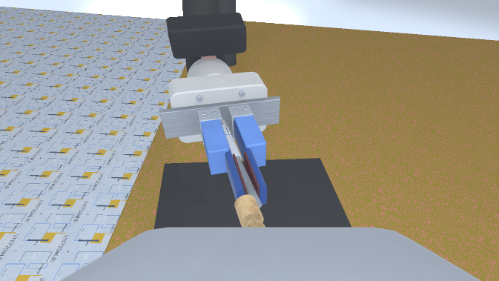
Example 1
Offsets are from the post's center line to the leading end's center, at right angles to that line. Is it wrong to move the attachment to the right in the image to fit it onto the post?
No

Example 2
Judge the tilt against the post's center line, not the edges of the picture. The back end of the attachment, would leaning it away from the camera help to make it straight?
Yes

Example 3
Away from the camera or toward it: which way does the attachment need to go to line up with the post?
away
